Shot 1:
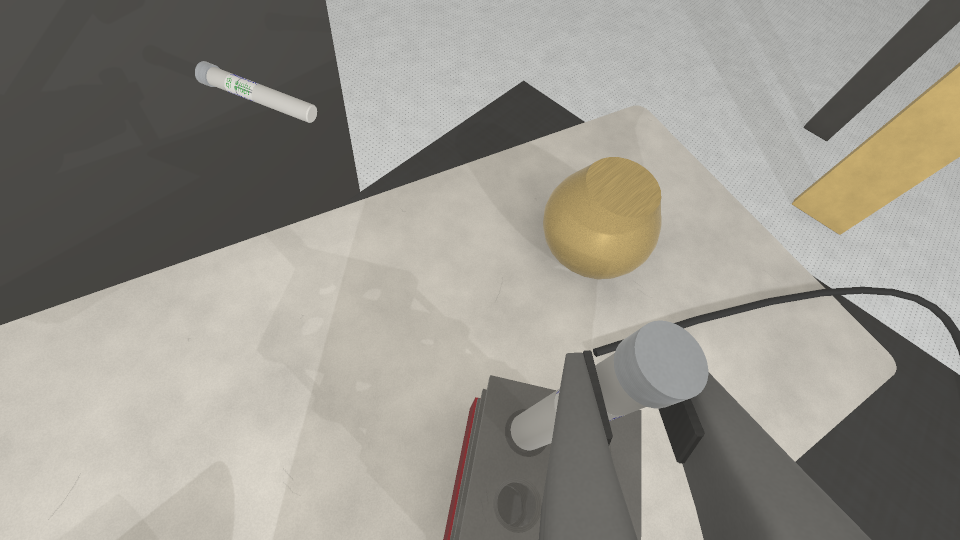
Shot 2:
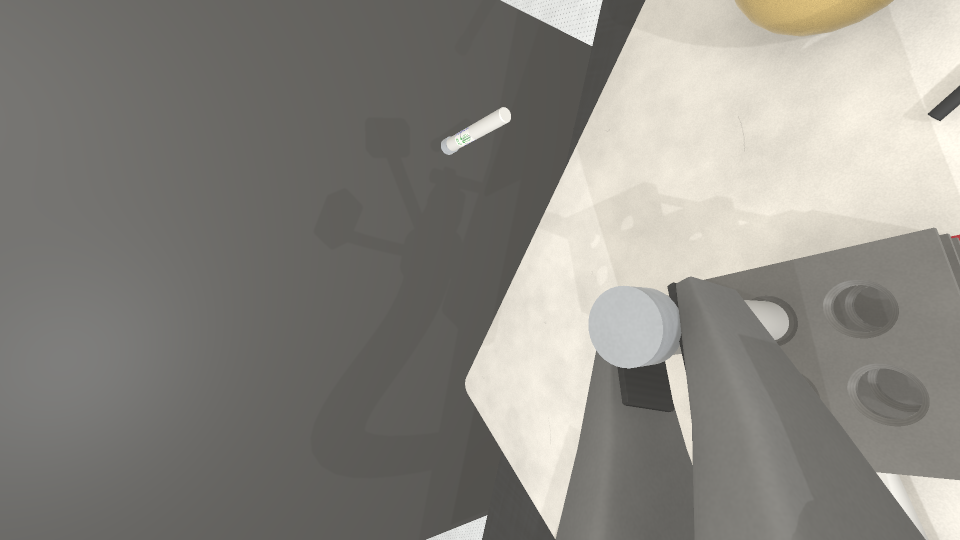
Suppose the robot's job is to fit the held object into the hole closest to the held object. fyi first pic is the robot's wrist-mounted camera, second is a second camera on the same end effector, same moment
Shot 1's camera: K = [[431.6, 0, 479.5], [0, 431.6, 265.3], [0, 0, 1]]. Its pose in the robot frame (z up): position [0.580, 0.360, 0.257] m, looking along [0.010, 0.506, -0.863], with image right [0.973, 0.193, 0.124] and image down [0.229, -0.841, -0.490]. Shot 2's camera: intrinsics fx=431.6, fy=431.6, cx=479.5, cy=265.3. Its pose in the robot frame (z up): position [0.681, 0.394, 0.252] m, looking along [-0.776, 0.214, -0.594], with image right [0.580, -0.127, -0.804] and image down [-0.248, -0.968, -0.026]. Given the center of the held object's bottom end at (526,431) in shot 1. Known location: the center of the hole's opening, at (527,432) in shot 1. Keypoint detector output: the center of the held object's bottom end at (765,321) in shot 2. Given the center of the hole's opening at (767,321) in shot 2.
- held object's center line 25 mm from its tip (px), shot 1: (549,420)
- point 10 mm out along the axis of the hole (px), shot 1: (532,428)
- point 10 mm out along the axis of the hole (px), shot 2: (755,322)
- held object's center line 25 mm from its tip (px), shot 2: (741,322)
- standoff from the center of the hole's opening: 0.8 mm
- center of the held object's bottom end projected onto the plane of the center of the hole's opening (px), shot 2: (766,321)
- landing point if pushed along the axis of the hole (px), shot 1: (526,431)
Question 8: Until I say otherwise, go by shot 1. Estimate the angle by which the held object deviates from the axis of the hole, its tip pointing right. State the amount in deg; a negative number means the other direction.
-5.8
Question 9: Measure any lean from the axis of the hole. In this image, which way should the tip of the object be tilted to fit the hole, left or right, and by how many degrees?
Right, 5.8 degrees
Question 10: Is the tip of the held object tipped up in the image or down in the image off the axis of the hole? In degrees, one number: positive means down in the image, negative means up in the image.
0.3
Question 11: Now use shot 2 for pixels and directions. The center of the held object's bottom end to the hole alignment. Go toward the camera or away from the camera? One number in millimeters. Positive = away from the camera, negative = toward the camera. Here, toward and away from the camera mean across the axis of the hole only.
-0.3
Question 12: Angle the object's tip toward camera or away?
toward
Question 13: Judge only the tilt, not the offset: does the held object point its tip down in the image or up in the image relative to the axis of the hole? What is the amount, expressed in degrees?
1.5 deg down
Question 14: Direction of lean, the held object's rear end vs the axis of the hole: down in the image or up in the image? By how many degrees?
1.5 deg up
